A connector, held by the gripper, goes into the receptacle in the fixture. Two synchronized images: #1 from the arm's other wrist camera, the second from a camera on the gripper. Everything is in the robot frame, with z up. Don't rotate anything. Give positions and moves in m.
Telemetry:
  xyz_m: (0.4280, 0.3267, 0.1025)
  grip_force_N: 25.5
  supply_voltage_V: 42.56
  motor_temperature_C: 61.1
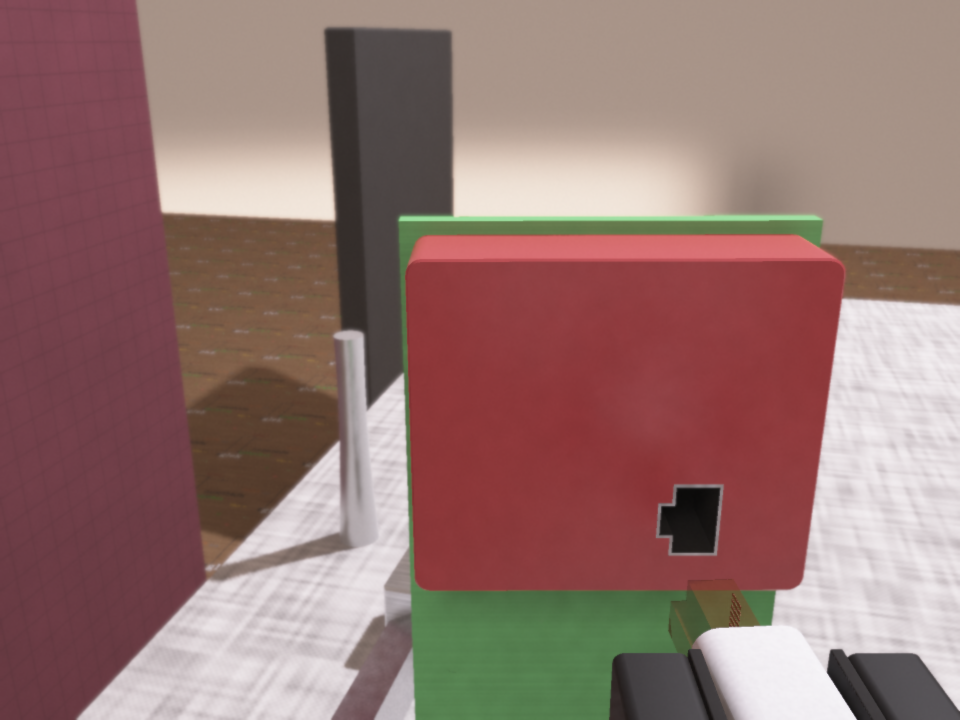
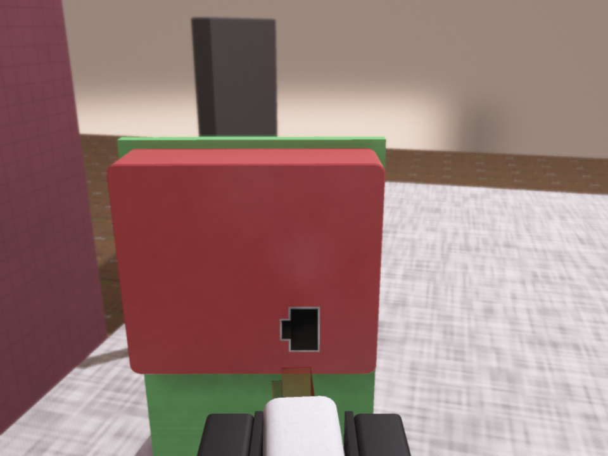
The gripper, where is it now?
(0.4280, 0.3267, 0.1025)
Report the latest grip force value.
25.5 N
